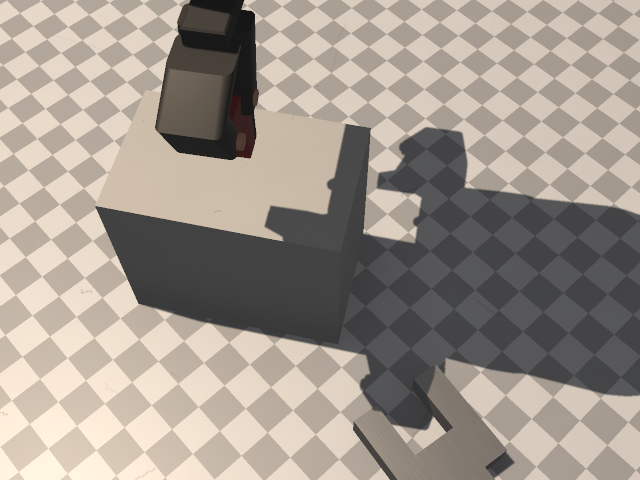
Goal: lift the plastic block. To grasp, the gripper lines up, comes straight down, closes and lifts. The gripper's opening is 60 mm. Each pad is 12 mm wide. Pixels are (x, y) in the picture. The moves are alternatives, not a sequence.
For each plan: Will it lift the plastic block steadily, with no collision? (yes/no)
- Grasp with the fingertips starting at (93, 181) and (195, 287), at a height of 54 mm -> no
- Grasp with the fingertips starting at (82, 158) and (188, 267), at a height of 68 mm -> no
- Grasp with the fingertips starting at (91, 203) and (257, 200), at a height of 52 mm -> no
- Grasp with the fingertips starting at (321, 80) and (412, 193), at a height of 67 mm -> no
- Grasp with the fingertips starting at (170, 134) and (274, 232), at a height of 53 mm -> no
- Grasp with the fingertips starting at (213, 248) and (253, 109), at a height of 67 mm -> yes
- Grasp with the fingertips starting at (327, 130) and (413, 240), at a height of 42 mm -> no
